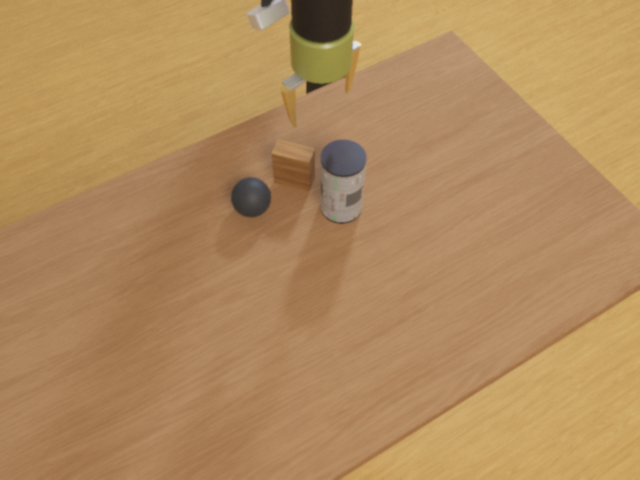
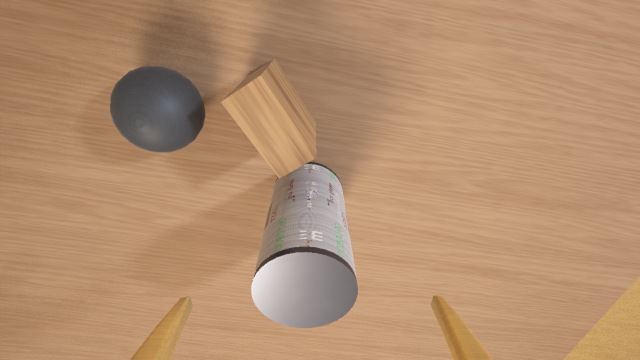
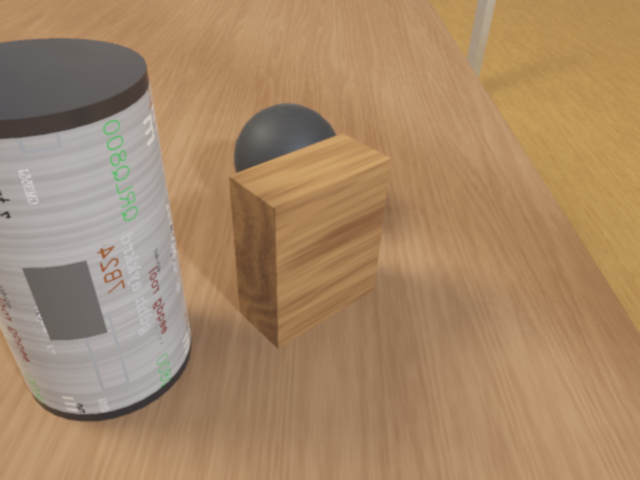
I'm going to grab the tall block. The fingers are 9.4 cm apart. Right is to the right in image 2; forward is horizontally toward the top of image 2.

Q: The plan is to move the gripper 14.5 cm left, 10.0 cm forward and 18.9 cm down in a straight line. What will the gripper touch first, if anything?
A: The tall block
